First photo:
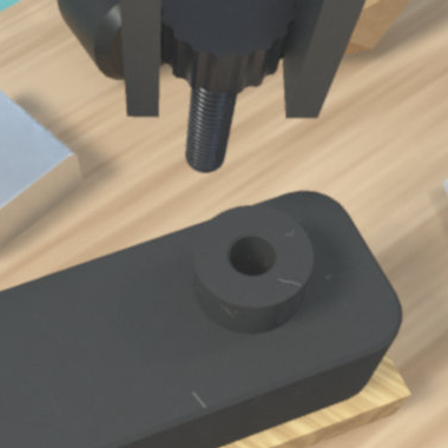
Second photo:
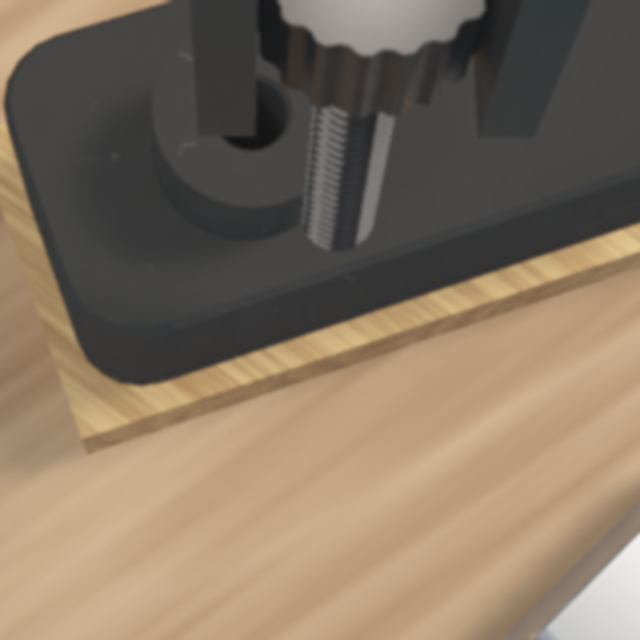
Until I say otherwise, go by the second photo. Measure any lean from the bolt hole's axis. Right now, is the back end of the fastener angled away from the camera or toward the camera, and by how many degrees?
Away from the camera, 8 degrees
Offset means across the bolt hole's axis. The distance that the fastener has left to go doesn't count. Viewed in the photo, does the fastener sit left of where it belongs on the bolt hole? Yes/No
No
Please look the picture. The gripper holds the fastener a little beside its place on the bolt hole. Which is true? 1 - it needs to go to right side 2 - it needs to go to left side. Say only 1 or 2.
2
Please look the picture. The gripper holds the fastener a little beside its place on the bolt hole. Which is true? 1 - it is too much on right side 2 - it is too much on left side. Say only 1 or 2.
1
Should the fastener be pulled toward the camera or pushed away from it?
pushed
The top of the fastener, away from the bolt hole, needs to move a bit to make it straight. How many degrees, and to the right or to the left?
6° to the right
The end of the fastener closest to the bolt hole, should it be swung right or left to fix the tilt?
It should be swung left.
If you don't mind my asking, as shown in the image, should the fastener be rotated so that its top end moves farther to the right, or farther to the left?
Its top end should move 6° farther to the right.
